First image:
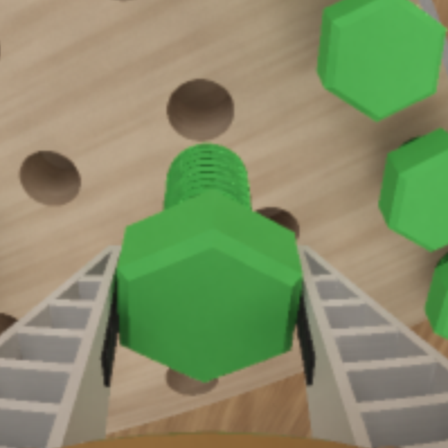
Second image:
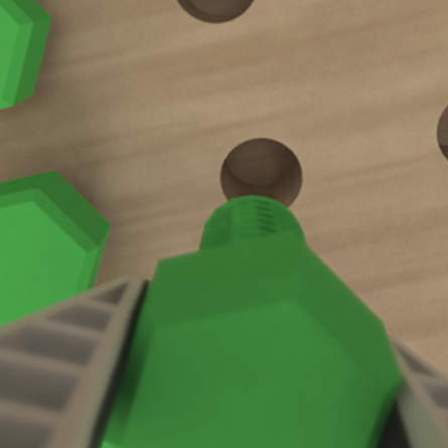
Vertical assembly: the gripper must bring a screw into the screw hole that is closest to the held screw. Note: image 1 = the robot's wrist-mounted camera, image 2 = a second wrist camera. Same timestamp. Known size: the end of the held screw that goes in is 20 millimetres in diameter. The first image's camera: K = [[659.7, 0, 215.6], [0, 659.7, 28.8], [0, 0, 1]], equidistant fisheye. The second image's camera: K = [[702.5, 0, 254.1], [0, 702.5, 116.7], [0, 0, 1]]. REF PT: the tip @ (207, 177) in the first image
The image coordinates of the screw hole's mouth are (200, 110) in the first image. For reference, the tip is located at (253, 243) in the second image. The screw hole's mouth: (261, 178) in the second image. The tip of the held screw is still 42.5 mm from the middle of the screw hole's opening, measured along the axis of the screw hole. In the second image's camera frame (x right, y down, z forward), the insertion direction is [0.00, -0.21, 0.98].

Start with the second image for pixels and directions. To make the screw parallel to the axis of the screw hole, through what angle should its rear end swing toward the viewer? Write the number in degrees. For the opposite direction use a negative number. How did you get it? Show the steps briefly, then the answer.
If it were straight, the screw would be seen about 22° from end-on
It's seen about 22° from end-on
Its rear end leans 22 - 22 = 0°
Answer: 0
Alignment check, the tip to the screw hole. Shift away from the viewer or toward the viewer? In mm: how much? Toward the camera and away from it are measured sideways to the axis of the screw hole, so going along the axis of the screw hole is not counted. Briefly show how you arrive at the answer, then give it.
The second image: tip at (253, 243), screw hole at (261, 178)
The first image: tip at (207, 177), screw hole at (200, 110)
Let g be the gap along the axis, d the offset away from the second image's camera, and s the offset to the right in the second image
s ≈ -1.9 mm
In the second image it looks 12.2 mm out along the axis: 0.29 g + 0.96 d + 0.02 s = 12.2
In the first image it looks 16.2 mm out along the axis: 0.39 g - 0.89 d + 0.26 s = 16.2
Solving: g = 42.6 mm, d = -0.1 mm
Answer: away, 0.1 mm
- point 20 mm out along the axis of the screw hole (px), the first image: (200, 139)
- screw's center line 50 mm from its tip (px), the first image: (208, 311)
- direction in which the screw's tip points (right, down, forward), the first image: [-0.01, -0.27, 0.96]
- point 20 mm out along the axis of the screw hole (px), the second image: (262, 205)
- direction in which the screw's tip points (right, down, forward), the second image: [0.00, -0.21, 0.98]
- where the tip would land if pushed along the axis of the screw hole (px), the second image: (253, 176)
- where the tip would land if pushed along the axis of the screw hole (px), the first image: (207, 110)
